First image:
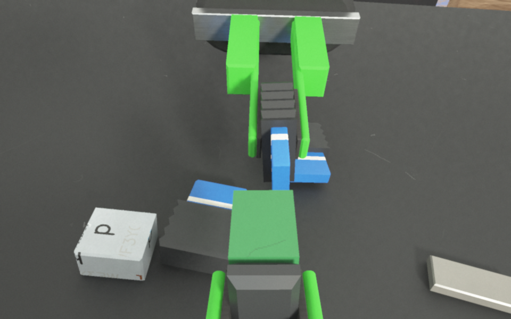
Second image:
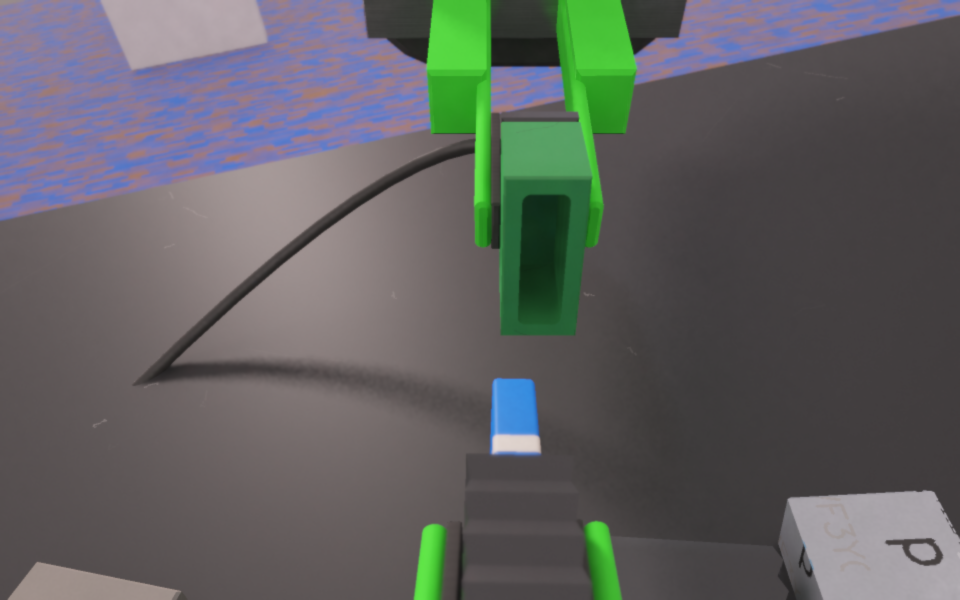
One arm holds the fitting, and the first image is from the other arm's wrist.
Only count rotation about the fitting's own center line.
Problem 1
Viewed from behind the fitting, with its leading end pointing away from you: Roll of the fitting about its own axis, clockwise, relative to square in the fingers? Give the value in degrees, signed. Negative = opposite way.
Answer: 4
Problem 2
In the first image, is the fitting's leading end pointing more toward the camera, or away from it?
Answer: Toward
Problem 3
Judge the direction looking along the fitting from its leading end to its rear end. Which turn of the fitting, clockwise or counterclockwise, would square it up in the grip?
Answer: Clockwise
